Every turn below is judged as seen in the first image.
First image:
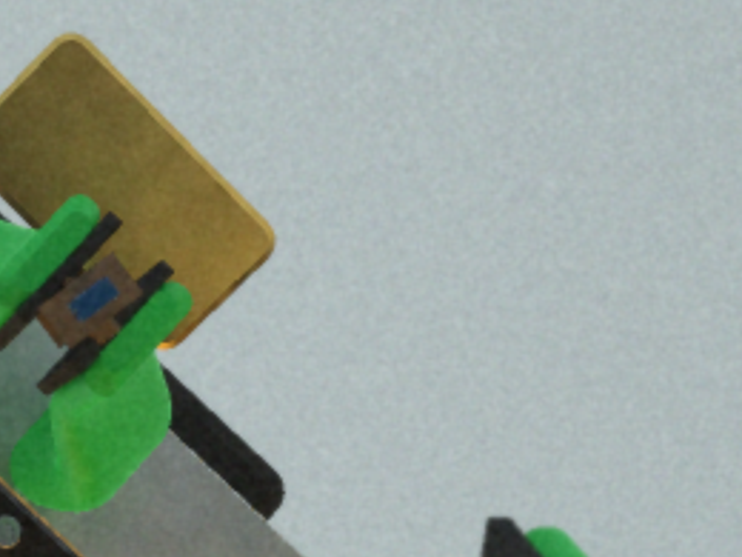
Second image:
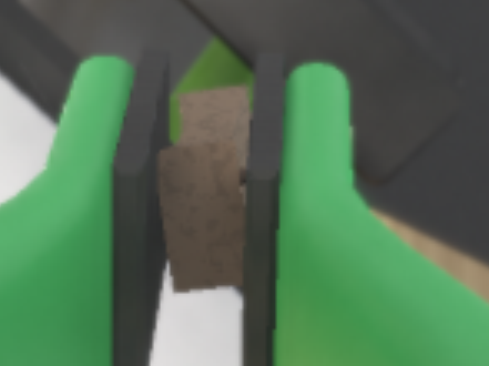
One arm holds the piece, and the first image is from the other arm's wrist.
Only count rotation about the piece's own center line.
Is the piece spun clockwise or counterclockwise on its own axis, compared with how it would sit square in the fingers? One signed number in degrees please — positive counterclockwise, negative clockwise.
-9.6
